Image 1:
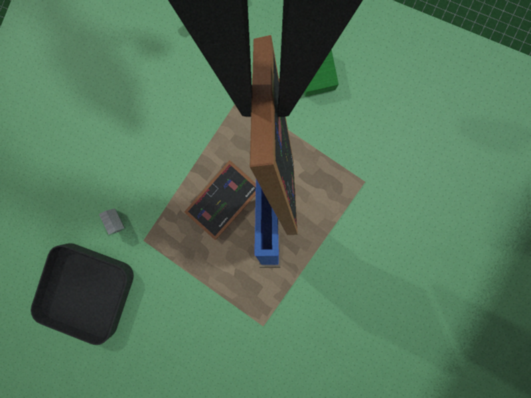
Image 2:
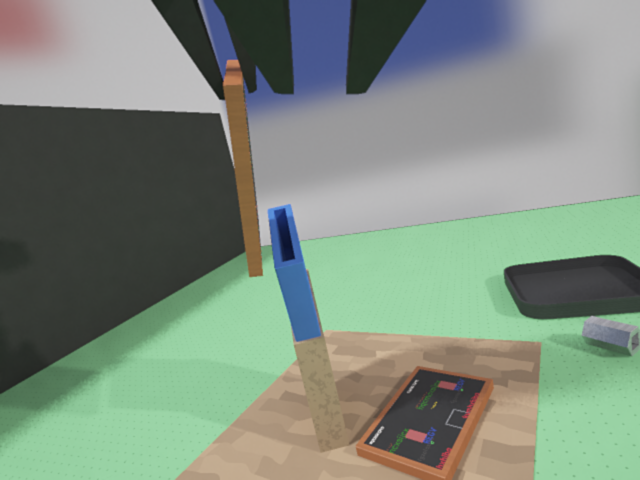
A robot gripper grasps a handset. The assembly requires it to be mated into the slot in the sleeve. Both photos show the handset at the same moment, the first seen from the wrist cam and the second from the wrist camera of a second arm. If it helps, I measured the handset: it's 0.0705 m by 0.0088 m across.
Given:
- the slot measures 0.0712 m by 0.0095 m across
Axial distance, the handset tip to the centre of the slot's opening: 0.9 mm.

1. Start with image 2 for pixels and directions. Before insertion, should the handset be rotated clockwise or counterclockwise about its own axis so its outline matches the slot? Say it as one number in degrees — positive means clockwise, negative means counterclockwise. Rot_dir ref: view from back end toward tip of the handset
0.0
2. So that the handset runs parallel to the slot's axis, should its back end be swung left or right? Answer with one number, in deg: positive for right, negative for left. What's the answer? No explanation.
-8.9
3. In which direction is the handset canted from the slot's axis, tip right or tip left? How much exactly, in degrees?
Left, 8.9°
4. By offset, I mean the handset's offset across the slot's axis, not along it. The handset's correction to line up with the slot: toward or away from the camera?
Away
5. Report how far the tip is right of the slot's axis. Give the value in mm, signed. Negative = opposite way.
-23
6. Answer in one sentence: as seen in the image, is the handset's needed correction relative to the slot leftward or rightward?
Its needed correction is rightward.
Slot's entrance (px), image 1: (266, 208)
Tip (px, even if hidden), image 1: (290, 196)
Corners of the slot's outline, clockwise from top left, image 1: (261, 173), (271, 173), (272, 249), (260, 249)
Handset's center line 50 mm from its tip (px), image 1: (283, 168)
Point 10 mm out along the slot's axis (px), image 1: (265, 204)
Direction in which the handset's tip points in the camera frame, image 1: [0.21, 0.36, 0.91]
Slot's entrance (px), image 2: (283, 232)
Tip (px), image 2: (254, 246)
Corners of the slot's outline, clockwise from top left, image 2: (273, 210), (285, 207), (295, 259), (281, 262)
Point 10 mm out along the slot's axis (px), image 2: (280, 220)
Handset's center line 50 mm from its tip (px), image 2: (246, 181)
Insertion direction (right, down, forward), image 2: [0.16, 0.81, 0.57]
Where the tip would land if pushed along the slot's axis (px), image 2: (255, 247)
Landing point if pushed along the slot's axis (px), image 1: (290, 196)
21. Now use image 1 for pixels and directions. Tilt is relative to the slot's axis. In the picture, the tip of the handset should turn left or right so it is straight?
left
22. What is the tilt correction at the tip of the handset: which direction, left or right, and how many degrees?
Left, 8.9°
